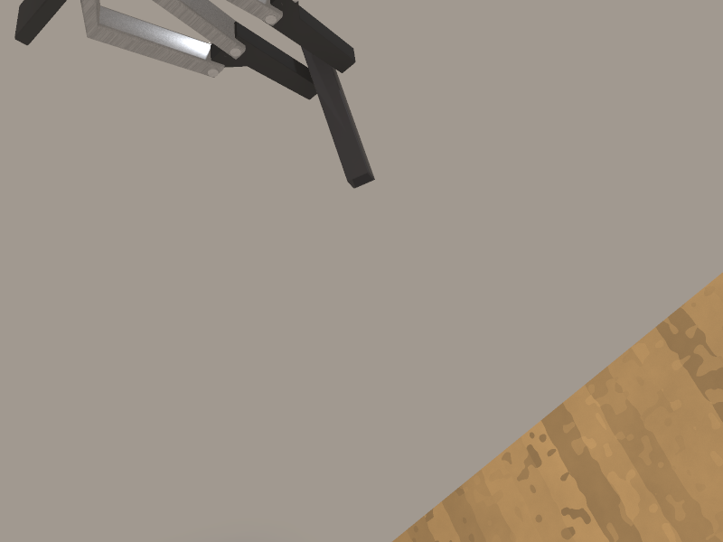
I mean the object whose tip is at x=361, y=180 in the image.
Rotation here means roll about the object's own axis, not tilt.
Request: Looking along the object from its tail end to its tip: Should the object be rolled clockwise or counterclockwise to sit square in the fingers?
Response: clockwise
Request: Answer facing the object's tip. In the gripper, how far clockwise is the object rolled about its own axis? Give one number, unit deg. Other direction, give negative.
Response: 24
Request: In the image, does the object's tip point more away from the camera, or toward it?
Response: toward
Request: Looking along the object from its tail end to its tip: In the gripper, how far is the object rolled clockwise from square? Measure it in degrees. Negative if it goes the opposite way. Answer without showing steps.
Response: -24
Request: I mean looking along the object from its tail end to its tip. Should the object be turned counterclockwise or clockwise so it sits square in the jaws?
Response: clockwise
